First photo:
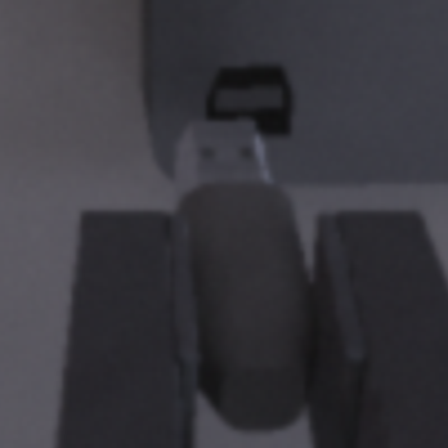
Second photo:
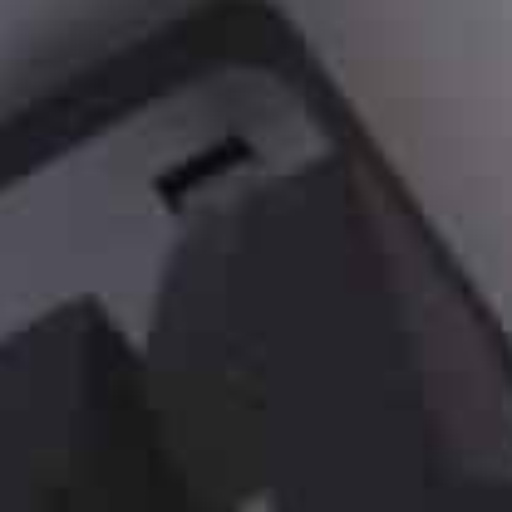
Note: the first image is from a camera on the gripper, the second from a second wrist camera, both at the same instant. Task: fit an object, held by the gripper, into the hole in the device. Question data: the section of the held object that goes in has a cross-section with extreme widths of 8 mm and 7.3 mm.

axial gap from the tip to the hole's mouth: 0.8 cm

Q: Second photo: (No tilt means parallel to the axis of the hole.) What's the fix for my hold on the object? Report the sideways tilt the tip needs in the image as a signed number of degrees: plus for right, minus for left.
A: -3°

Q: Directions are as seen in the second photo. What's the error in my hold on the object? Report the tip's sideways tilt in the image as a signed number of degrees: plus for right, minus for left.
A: 3°
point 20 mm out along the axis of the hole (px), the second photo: (216, 329)
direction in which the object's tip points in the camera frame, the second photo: [0.06, -0.35, 0.93]
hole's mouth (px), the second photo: (220, 192)
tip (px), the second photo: (256, 212)
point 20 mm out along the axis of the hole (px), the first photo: (278, 203)
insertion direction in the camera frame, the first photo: [-0.05, -0.52, 0.85]
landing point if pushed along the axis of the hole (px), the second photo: (256, 160)
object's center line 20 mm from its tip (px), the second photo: (241, 337)
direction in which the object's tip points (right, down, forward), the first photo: [-0.04, -0.61, 0.79]
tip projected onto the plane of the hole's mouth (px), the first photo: (209, 111)
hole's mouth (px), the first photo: (249, 102)
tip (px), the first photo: (218, 151)

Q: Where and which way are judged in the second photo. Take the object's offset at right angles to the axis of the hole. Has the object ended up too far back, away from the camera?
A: No

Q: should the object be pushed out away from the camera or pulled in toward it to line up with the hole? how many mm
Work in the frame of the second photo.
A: pushed out away from the camera, 3 mm

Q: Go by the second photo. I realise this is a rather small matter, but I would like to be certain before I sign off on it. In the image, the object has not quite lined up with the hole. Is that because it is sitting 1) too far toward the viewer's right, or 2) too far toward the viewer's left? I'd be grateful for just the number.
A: 1

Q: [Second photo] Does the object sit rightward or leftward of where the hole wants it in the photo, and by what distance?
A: Rightward, 3 mm

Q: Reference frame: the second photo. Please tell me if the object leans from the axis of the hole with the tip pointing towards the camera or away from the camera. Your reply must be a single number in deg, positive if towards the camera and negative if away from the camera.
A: -5

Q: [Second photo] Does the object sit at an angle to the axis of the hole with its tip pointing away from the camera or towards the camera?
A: away

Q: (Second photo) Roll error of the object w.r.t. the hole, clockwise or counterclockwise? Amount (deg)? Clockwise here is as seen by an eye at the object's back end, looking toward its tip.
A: 0°

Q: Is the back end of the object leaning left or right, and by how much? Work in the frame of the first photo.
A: Left, 2°
